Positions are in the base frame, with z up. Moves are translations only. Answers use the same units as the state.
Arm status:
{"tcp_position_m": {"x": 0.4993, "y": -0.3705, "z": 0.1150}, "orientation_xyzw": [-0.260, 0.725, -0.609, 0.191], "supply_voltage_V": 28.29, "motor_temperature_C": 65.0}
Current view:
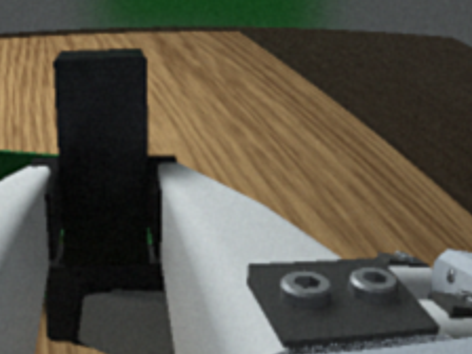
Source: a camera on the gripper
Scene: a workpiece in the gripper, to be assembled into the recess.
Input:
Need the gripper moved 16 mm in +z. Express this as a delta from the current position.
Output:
{"x": 0.0000, "y": 0.0000, "z": 0.0160}
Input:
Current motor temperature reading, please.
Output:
65.0 C
